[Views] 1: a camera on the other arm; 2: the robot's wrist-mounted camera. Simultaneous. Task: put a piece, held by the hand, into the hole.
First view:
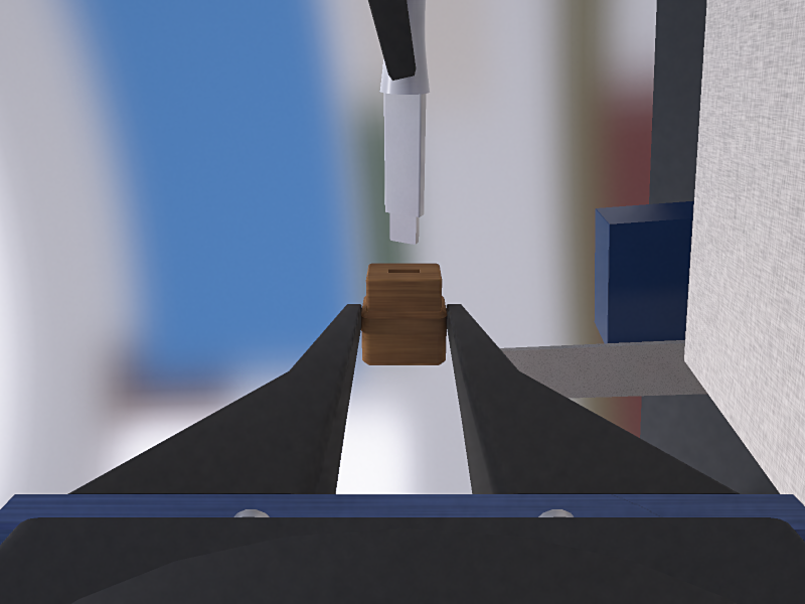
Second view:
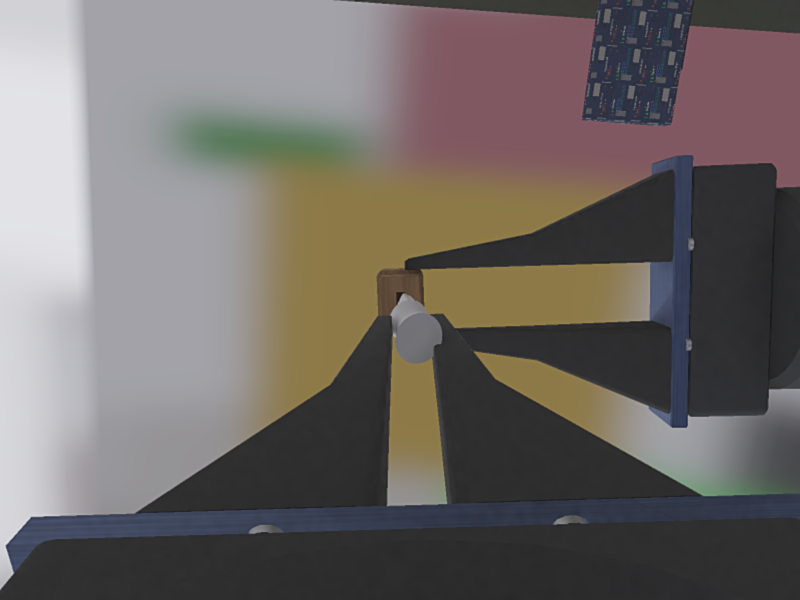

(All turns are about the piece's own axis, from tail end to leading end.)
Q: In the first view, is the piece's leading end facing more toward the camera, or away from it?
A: away
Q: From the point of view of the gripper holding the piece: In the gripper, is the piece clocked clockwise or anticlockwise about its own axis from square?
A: clockwise
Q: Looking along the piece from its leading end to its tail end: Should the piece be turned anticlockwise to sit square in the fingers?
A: no
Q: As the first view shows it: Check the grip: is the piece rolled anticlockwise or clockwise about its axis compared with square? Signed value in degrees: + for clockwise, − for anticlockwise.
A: 26
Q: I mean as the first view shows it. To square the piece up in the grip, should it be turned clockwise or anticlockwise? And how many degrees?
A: anticlockwise, 26°
